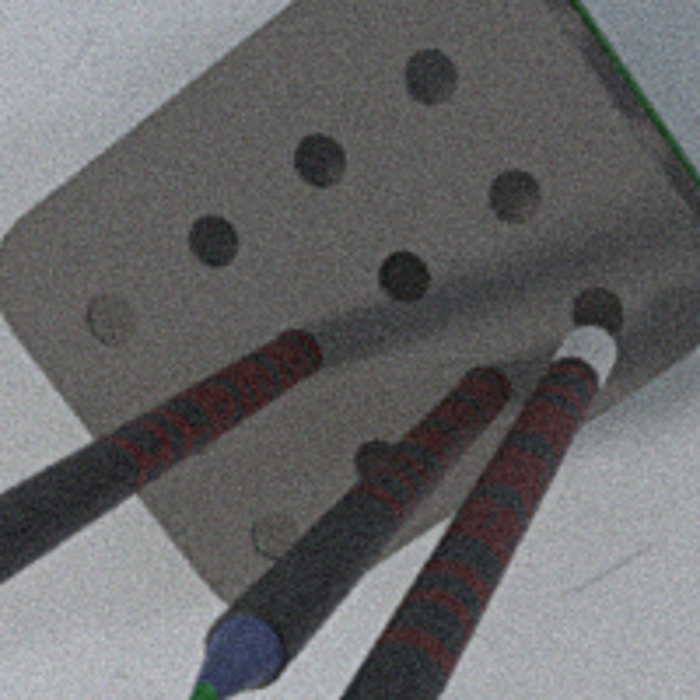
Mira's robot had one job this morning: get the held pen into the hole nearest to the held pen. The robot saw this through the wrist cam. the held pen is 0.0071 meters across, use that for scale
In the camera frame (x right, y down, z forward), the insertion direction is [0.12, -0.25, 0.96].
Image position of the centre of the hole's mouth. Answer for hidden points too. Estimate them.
(596, 313)

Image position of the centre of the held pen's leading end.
(591, 349)

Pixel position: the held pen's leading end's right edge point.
(609, 349)

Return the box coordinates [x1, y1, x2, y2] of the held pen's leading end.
[572, 330, 609, 367]

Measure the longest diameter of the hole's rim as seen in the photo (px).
54 px

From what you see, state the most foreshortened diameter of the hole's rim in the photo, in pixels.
53 px

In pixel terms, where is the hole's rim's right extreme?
(623, 314)

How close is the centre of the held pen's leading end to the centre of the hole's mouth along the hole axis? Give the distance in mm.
Can't tell exactly when looking along the axis: roughly 0 to 21 mm. A look from the side would settle it.

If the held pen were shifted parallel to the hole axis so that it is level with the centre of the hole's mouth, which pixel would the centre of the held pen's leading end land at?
(602, 333)

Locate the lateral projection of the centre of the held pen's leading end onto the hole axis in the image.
(585, 328)

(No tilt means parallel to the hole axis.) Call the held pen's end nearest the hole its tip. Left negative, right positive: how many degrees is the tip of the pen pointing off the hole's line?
3°

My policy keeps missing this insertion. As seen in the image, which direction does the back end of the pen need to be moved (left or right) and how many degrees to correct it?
Right, 3 degrees

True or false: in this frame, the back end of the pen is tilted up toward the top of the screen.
False

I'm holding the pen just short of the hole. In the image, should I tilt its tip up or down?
Down

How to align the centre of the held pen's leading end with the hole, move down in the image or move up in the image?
up

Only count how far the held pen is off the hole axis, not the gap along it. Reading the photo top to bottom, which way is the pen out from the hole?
Toward the bottom
